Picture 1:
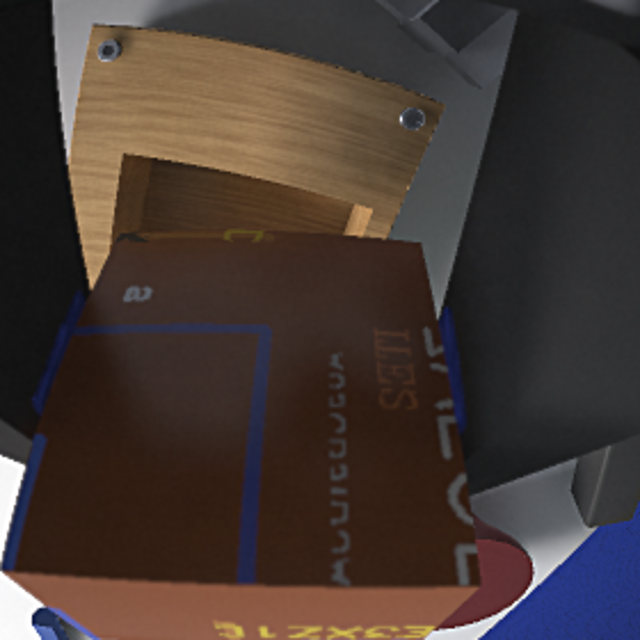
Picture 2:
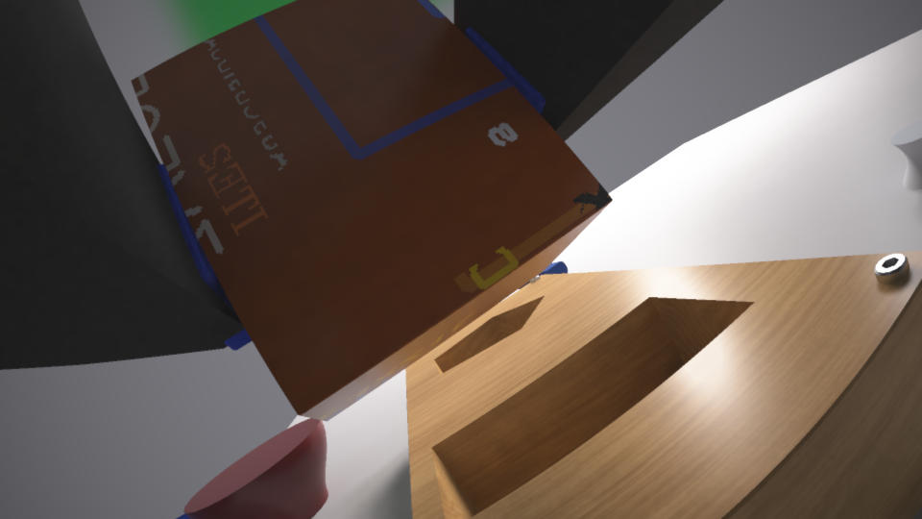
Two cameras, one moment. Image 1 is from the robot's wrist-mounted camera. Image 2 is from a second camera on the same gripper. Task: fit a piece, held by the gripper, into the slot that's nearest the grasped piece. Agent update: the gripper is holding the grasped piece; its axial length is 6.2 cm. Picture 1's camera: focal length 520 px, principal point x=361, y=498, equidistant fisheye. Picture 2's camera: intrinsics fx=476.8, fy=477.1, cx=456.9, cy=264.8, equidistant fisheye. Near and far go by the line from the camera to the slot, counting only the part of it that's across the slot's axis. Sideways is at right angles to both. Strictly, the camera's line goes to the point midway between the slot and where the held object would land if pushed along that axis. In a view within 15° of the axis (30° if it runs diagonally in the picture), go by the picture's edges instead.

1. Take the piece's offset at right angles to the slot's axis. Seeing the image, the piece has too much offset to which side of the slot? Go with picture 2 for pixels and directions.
The left
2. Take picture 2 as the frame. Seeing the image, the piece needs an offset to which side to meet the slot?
The right
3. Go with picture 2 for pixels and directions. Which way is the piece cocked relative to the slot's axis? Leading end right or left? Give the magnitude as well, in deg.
5° right
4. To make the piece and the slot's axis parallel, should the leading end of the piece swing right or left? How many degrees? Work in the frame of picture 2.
5° left
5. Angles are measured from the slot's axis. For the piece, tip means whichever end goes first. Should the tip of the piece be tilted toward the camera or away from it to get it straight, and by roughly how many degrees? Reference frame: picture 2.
Away from the camera, 12°
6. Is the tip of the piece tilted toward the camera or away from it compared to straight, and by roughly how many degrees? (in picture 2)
Toward the camera, 12°
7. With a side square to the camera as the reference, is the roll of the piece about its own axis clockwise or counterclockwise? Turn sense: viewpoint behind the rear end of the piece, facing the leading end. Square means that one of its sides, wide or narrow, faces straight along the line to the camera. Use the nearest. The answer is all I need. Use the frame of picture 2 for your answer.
Counterclockwise
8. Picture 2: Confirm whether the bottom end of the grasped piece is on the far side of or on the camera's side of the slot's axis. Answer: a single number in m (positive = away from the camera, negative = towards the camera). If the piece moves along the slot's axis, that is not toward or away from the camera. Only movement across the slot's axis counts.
-0.0007
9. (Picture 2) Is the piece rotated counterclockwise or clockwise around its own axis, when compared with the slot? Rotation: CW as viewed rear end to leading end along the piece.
Counterclockwise
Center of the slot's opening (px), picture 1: x=229, y=246
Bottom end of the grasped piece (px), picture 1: x=267, y=299
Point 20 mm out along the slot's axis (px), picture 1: x=214, y=283
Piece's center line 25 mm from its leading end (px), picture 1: x=256, y=398
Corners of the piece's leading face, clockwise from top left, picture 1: x=119, y=232, x=421, y=242, x=389, y=362, x=148, y=354
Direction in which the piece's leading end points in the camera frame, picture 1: [-0.04, -0.88, 0.47]
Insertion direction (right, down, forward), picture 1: [-0.07, -0.75, 0.66]
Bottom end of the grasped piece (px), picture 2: x=457, y=324
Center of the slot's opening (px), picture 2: x=576, y=390
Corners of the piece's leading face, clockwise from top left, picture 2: x=298, y=416, x=613, y=200, x=544, y=270, x=326, y=422
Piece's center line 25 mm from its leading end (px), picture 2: x=370, y=204
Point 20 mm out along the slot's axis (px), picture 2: x=515, y=290
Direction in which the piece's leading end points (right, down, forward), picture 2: [0.59, 0.79, -0.18]
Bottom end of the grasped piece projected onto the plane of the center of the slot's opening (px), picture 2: x=522, y=425
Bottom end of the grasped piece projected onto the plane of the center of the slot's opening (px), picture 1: x=274, y=259
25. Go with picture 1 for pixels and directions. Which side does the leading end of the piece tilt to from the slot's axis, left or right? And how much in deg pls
3° left
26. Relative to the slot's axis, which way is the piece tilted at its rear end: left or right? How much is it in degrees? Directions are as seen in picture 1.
3° right
